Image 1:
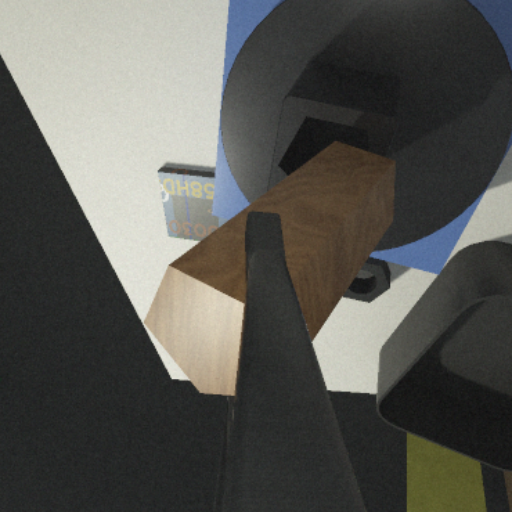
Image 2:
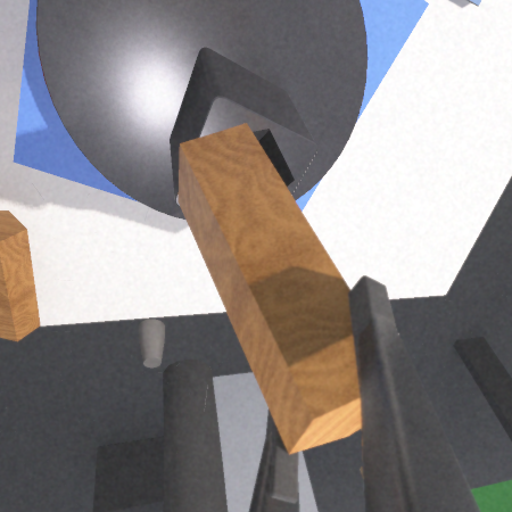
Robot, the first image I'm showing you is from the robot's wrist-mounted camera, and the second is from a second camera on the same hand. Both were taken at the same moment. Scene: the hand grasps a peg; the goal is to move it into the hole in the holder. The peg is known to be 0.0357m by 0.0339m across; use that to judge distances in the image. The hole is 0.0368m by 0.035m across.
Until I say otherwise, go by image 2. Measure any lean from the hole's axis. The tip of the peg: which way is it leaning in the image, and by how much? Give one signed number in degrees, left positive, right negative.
10°

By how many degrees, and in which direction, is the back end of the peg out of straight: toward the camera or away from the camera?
12°, away from the camera

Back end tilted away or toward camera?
away

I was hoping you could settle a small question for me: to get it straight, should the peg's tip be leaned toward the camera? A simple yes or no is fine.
No

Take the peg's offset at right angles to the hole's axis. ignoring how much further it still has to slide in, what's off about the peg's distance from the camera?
it's too close

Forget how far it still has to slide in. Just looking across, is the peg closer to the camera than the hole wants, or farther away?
closer

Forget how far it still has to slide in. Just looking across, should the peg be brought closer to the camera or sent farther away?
farther away

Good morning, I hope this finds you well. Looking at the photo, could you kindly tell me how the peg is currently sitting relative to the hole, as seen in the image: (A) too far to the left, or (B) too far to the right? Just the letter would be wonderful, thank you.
A

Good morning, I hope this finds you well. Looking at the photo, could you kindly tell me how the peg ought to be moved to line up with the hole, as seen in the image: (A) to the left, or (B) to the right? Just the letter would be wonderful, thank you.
B
